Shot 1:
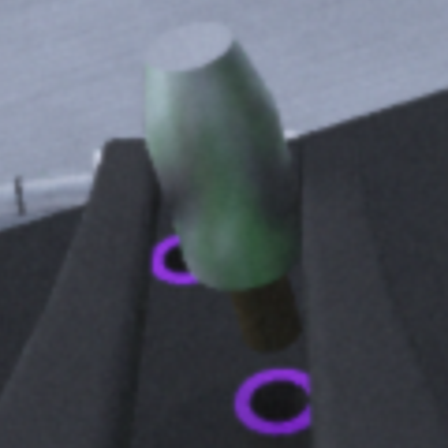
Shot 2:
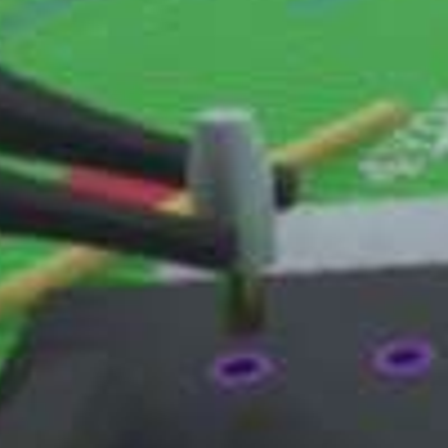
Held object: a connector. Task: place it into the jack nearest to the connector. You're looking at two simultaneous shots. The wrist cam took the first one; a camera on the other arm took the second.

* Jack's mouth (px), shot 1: [279, 401]
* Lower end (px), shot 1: [275, 338]
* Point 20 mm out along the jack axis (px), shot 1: [261, 233]
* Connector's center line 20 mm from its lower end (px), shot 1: [224, 165]
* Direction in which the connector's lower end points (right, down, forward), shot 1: [0.22, 0.80, 0.56]
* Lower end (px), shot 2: [245, 334]
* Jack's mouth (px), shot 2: [239, 368]
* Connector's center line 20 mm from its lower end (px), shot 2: [232, 199]
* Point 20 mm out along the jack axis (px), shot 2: [215, 243]
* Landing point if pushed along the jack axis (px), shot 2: [252, 370]
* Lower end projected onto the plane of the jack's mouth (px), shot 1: [279, 384]
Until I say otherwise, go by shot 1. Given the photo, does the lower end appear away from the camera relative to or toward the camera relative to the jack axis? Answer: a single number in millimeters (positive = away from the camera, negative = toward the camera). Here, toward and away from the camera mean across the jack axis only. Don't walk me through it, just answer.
2.1
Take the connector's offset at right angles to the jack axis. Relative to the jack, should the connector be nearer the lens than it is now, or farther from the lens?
Nearer
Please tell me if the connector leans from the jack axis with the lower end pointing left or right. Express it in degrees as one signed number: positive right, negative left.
8
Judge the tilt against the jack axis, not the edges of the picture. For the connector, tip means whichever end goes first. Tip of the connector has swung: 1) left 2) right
2
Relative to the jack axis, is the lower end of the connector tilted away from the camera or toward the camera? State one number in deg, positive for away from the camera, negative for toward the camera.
-1
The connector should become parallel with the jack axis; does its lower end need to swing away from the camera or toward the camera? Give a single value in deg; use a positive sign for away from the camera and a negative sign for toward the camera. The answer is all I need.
1
